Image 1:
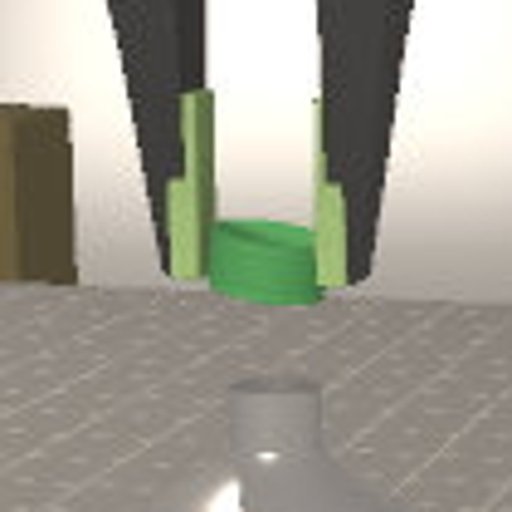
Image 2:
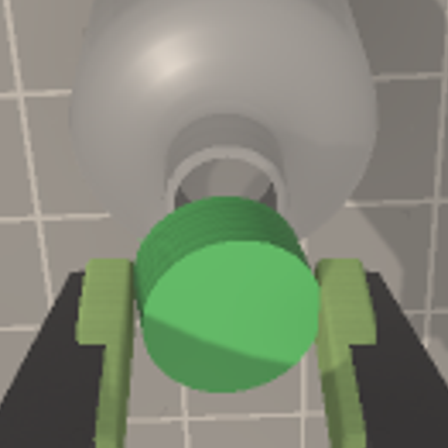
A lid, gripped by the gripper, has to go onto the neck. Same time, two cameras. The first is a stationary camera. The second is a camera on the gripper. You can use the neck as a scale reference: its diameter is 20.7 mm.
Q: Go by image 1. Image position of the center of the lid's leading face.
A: (265, 290)
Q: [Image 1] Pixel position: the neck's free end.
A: (274, 384)
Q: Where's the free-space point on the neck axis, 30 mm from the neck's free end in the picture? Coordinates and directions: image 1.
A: (271, 246)
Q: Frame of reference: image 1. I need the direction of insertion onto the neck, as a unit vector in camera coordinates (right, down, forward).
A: [0.00, 0.97, 0.26]
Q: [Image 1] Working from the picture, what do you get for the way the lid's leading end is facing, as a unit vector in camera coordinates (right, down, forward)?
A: [-0.15, 0.94, 0.30]
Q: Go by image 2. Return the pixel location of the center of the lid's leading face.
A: (218, 271)
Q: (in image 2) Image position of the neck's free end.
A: (225, 204)
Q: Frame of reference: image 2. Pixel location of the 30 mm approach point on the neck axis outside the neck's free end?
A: (229, 307)
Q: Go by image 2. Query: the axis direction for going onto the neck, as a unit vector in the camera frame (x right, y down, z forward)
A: [0.00, -0.54, 0.84]
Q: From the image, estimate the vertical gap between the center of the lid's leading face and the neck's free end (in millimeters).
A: 20 mm
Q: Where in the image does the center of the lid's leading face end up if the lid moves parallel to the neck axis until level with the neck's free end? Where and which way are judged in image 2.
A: (216, 204)
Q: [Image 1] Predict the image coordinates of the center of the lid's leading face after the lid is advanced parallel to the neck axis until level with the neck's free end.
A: (267, 384)
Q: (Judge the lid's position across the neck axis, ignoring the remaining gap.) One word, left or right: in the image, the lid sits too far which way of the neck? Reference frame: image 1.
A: left
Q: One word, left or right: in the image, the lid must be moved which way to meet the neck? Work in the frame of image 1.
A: right
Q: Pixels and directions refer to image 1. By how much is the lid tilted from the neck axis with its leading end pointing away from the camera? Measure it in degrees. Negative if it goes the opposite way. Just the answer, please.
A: 3
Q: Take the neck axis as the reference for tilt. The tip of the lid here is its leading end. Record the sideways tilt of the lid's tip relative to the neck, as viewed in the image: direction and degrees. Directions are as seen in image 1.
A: Left, 8°
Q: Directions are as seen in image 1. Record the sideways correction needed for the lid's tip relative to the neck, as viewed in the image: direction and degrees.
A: Right, 8°
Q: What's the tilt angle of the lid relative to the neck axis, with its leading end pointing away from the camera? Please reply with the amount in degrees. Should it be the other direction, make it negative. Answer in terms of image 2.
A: 0
